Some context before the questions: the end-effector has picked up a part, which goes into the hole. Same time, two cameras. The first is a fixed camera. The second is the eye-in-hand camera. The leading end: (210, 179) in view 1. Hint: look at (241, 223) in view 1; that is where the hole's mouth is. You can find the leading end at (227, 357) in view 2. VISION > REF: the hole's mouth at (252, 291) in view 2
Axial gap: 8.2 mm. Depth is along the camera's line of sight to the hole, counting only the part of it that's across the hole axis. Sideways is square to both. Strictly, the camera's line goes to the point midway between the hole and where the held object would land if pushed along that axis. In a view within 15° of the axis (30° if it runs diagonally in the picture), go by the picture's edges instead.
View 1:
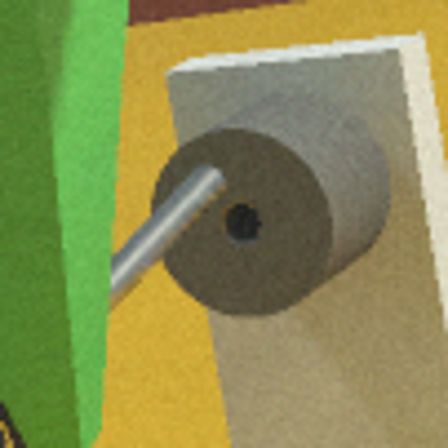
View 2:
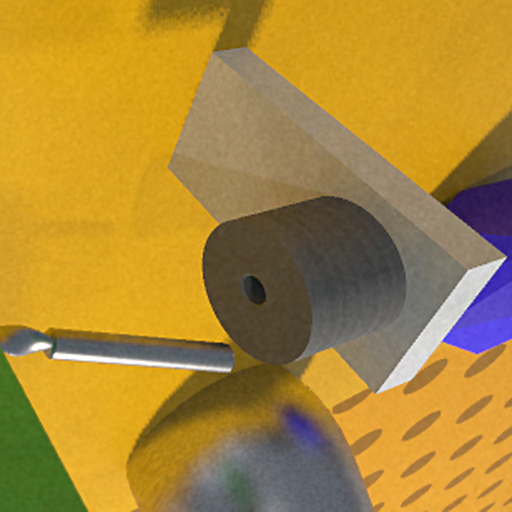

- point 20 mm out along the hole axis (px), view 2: (115, 333)
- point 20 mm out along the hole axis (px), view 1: (153, 280)
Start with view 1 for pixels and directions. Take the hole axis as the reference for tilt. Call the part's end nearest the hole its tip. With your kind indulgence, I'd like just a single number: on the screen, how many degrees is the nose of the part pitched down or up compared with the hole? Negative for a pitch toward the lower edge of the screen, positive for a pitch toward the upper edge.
+17°
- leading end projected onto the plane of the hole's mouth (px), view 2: (282, 338)
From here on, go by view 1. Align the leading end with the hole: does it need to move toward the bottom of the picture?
yes
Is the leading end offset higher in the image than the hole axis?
yes
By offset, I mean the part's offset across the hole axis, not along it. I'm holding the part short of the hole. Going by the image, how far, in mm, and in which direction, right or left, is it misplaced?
0.6 mm, right
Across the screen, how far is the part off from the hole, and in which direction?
0.6 mm to the right
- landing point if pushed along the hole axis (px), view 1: (245, 157)
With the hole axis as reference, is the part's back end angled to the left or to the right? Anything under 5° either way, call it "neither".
left
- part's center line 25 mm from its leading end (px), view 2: (21, 340)
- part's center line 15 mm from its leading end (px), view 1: (127, 267)
